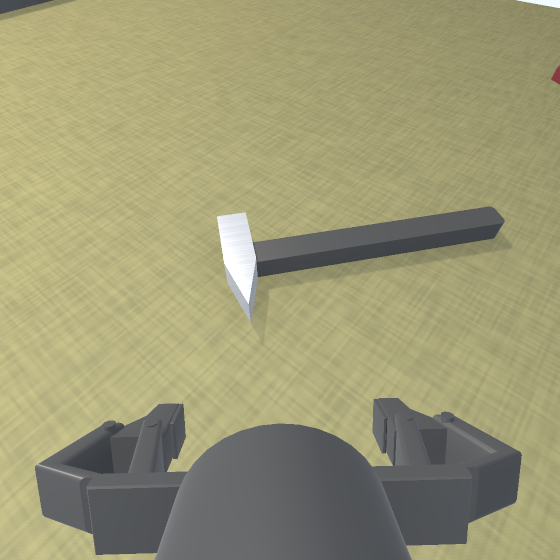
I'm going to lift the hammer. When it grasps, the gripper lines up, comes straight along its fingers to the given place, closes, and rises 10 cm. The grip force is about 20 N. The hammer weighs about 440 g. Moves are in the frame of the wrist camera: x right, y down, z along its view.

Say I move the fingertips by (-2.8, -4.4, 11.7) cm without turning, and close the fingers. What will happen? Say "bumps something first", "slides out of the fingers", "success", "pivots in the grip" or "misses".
pivots in the grip
